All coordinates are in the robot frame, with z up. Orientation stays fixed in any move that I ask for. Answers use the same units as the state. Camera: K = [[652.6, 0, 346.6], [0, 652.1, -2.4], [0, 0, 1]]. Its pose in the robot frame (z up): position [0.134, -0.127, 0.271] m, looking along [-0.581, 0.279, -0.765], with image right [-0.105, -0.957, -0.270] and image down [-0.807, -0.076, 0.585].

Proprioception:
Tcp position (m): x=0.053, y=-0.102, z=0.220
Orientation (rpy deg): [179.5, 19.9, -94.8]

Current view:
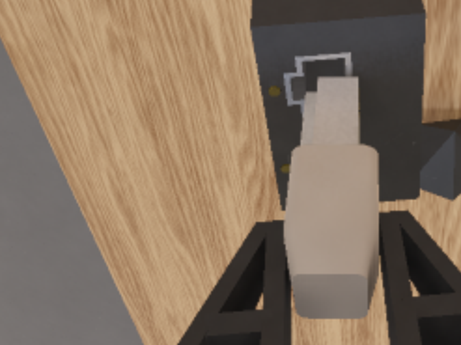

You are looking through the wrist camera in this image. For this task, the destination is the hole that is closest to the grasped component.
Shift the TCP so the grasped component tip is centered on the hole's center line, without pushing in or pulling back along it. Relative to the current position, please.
x=0.003, y=0.002, z=0.001
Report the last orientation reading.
[179.5, 19.9, -94.8]
